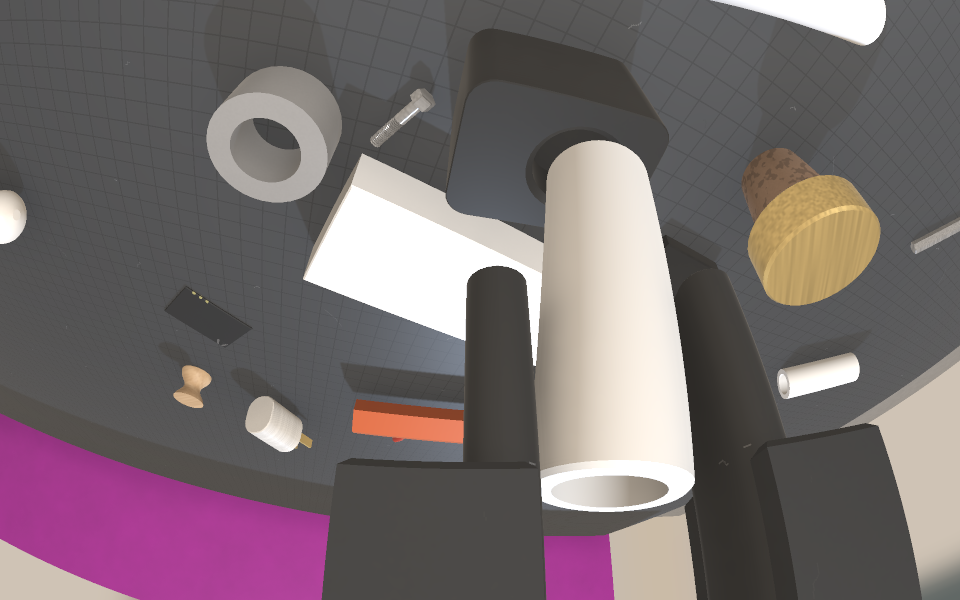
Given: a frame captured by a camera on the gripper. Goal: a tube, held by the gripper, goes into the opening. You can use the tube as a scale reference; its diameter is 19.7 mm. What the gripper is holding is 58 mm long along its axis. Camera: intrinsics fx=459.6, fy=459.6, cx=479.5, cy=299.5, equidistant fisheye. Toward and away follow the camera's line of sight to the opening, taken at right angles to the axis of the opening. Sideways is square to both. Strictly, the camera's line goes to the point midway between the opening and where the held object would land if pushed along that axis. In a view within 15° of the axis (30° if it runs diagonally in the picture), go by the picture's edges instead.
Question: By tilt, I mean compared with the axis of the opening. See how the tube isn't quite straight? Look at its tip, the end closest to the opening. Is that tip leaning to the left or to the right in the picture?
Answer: Right
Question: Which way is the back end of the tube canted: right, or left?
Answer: It's canted left.
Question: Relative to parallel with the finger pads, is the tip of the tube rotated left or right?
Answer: Right
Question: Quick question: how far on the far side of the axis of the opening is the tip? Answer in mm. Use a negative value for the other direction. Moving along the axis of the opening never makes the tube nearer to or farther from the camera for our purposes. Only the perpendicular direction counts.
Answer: -8.4
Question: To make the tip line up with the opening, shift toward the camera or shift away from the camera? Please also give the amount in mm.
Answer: Away, 8.4 mm
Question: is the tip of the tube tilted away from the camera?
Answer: yes
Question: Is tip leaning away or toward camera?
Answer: away
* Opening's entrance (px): (577, 171)
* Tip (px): (597, 184)
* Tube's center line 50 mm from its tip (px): (610, 434)
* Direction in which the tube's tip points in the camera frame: [0.13, -0.77, 0.63]
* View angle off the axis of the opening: 37 degrees
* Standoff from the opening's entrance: 16.9 mm
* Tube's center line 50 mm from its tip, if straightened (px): (660, 434)
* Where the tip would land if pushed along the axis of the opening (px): (582, 138)
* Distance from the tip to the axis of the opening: 9.1 mm
